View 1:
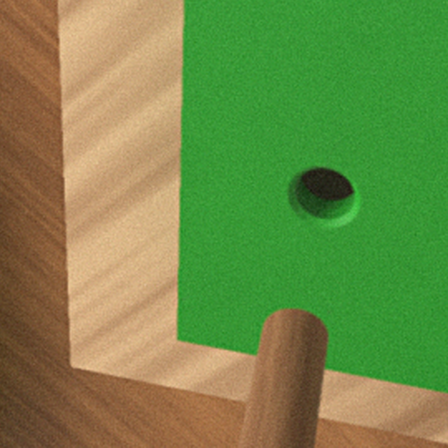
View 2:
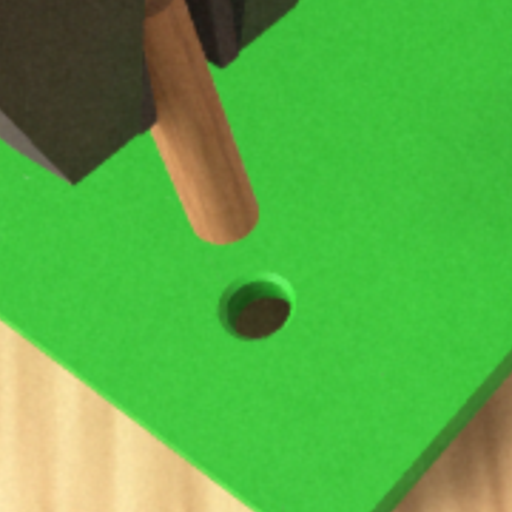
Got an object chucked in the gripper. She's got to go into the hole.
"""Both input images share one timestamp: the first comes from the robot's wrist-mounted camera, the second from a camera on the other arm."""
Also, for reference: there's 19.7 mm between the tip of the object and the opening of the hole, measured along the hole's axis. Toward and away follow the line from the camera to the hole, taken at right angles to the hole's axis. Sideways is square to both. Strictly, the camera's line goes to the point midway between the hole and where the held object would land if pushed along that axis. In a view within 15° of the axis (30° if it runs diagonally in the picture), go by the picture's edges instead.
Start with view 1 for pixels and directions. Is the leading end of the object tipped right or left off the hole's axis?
left

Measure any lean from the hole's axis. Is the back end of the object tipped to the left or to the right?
right
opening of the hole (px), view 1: (323, 197)
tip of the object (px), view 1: (295, 334)
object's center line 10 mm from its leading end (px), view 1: (282, 413)
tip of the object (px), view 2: (225, 215)
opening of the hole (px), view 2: (256, 306)
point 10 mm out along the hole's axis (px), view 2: (231, 259)
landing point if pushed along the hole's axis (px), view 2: (276, 312)
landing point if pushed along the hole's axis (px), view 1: (328, 214)

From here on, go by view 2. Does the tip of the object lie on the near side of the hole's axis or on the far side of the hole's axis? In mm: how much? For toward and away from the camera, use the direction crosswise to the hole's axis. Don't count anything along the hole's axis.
near side, 1.7 mm
